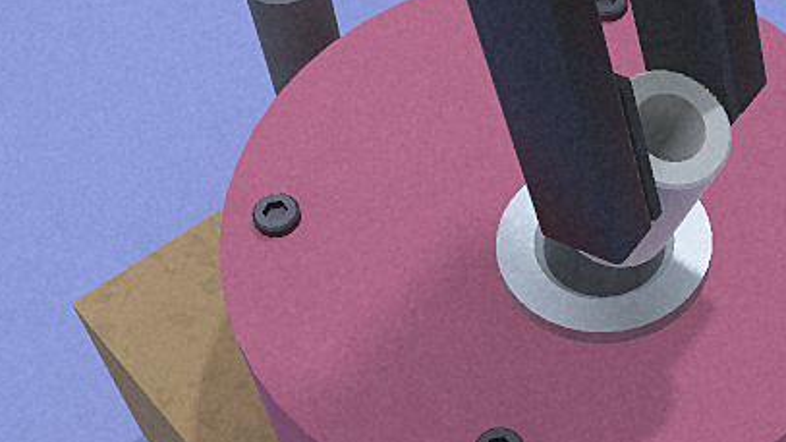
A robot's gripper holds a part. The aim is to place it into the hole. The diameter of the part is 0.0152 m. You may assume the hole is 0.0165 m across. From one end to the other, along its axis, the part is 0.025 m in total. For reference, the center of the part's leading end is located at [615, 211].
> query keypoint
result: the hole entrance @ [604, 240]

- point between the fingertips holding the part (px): [657, 155]
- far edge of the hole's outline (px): [601, 191]
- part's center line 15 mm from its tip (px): [646, 163]
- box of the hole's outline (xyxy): [542, 191, 665, 291]
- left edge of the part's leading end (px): [557, 208]
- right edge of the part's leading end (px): [672, 214]
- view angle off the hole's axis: 35°
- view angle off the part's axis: 28°
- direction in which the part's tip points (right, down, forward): [-0.29, 0.36, 0.89]
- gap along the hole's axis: 10 mm
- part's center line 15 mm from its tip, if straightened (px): [611, 139]
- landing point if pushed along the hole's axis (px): [617, 256]
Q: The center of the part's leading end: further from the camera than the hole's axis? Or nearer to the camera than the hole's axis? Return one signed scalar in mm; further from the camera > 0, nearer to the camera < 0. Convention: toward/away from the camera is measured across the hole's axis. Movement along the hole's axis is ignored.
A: -3
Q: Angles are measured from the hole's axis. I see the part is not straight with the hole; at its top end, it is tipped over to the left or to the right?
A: It is tipped to the right.
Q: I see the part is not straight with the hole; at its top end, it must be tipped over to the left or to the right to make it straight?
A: It must be tipped to the left.
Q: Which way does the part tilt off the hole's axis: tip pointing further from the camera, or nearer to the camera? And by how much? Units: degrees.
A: 13° further
